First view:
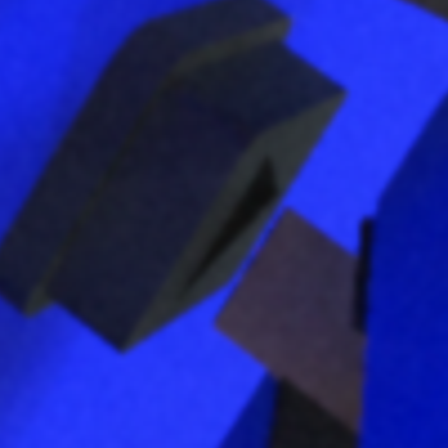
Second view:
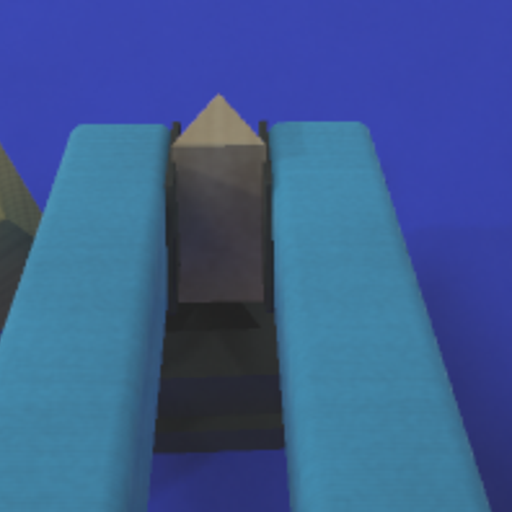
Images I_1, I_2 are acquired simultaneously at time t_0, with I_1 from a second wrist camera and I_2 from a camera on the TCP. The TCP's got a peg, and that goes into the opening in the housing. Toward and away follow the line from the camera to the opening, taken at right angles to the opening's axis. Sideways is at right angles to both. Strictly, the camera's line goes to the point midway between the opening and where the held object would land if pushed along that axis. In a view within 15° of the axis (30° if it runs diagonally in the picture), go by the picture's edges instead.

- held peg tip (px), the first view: [262, 254]
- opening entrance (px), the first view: [242, 216]
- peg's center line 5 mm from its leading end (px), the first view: [316, 295]
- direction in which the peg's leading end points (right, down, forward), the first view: [-0.81, -0.54, 0.25]
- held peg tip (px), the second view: [221, 283]
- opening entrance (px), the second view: [207, 305]
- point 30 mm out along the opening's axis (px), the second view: [202, 121]
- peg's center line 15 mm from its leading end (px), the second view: [220, 195]
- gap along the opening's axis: 2.6 mm
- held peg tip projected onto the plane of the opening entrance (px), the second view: [222, 297]
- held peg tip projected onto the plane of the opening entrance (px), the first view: [234, 233]
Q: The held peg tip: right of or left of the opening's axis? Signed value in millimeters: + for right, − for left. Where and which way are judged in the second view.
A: 1.9
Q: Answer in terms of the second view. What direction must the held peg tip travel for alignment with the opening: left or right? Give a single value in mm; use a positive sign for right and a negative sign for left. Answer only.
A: -1.9
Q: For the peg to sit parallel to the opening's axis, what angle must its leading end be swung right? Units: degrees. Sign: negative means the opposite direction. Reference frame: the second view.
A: 0
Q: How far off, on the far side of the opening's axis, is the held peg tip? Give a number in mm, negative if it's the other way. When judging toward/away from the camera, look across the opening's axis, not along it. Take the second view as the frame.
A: 1.1
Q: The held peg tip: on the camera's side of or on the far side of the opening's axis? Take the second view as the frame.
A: far side
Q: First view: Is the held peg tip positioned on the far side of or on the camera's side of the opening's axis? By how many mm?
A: 1.8 mm to the far side
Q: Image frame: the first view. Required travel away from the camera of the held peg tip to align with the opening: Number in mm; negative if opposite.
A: -1.8
